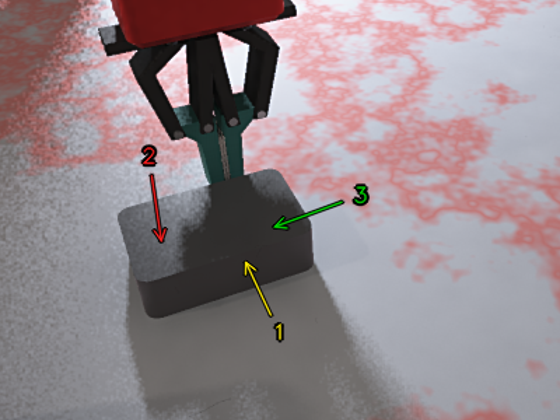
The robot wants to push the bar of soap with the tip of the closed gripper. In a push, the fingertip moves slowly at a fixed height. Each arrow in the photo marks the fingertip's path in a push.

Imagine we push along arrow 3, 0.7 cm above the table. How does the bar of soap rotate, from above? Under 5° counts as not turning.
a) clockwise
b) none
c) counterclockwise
b
